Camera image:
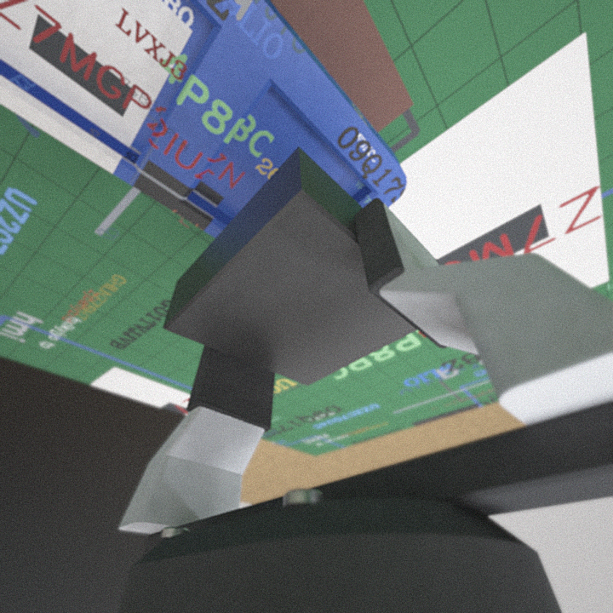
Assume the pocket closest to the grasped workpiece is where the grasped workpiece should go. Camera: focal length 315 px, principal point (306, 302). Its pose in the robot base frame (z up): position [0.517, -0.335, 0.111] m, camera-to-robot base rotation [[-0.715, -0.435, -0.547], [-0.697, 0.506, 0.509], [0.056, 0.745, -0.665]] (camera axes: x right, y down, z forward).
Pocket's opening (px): (280, 197)
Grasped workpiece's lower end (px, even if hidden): (303, 273)
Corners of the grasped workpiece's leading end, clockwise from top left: (298, 149), (423, 268), (305, 341), (180, 279)
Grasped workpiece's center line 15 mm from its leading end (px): (305, 308)
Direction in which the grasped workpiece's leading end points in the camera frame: [-0.05, -0.76, 0.65]
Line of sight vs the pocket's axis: 29.8 degrees
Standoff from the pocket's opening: 53.0 mm
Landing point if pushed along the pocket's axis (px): (297, 192)
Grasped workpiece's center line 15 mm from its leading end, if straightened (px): (305, 307)
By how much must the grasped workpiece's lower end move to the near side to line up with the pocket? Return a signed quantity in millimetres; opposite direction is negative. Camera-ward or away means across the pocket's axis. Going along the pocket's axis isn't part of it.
-2.3
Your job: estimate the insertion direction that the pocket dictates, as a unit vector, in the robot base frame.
[0.00, 0.00, -1.00]
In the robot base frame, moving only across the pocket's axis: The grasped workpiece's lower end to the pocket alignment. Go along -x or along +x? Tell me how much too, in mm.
4.0 mm +x
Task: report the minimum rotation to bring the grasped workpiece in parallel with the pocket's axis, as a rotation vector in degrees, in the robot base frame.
[1, 0, 0]
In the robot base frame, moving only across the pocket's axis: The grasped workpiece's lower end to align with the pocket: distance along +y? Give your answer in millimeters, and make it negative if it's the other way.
7.1
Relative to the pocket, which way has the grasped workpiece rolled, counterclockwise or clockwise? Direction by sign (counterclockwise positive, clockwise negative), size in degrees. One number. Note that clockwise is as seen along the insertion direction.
0.3
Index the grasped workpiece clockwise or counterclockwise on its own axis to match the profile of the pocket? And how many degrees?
0.3 degrees clockwise
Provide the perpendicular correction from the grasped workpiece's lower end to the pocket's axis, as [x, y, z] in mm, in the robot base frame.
[4.0, 7.1, 0.0]
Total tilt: 1.2 degrees
